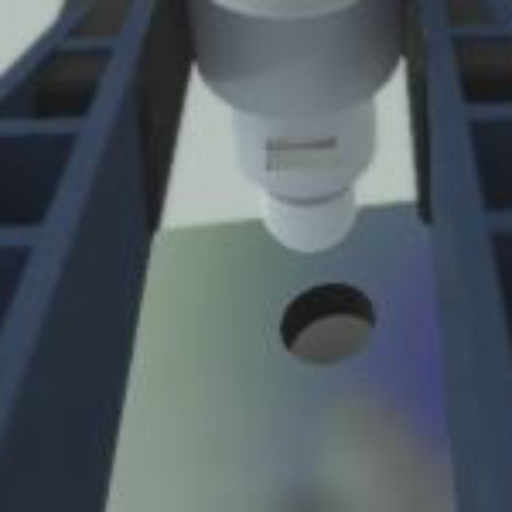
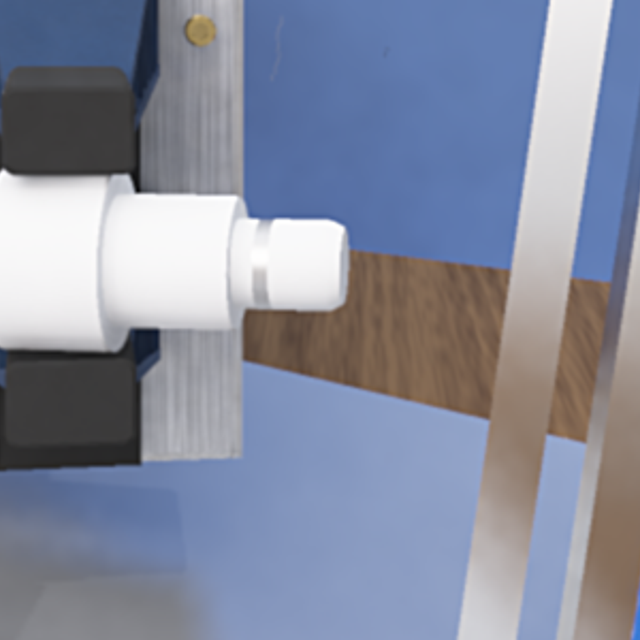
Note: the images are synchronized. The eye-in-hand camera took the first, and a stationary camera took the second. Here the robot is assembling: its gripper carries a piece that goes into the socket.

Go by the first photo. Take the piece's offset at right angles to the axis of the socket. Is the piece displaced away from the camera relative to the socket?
No
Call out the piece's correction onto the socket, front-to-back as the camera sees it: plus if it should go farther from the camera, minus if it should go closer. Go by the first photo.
+1.4 mm
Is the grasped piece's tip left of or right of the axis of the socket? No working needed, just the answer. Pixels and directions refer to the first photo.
Right
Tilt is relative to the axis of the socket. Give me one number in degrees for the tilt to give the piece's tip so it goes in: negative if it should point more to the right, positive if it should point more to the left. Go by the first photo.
-7°
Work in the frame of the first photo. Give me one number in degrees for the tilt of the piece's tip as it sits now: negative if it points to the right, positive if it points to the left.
+7°
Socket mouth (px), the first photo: (328, 322)
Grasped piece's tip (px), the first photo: (310, 220)
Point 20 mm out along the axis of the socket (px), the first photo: (295, 195)
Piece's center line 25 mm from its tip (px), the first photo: (297, 31)
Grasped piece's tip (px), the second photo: (343, 266)
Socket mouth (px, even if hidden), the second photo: (513, 283)
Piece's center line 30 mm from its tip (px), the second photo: (53, 258)
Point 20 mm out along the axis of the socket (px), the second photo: (318, 254)
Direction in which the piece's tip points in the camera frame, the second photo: [1.00, 0.03, -0.05]
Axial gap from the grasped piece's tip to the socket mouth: 17.4 mm
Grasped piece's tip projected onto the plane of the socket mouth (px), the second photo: (512, 291)
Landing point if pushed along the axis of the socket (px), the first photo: (338, 330)
